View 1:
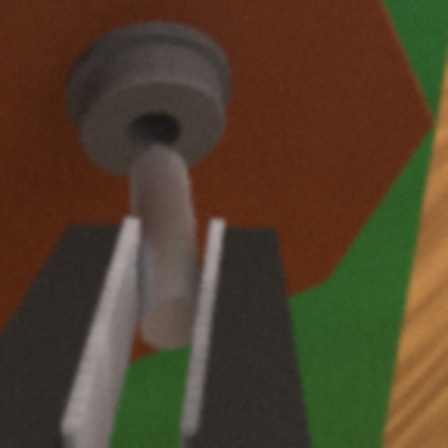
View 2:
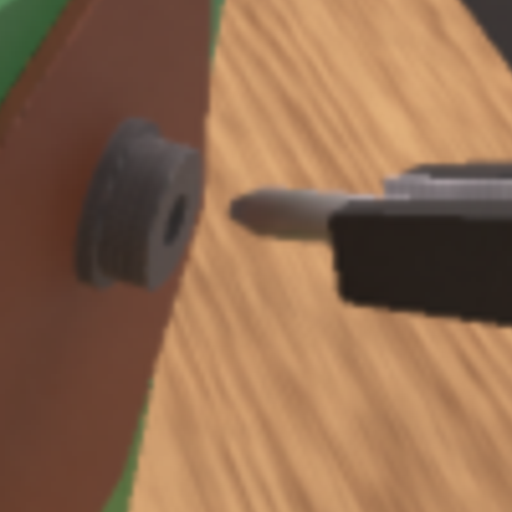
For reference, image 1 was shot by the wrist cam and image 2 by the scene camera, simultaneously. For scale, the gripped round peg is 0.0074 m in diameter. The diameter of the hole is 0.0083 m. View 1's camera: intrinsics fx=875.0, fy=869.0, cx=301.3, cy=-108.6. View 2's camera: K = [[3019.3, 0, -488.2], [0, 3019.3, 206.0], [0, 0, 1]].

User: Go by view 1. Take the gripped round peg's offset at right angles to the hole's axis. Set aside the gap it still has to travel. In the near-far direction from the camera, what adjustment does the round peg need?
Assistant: Move it farther from the camera.
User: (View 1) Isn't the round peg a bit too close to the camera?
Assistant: Yes
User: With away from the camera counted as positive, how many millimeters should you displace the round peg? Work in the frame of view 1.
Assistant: 4.3 mm
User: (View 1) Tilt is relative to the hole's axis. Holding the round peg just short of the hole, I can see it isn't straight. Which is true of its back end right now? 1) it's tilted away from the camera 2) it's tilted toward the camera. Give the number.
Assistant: 2
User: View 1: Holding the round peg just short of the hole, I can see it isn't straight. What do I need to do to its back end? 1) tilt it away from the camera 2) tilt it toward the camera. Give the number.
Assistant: 1
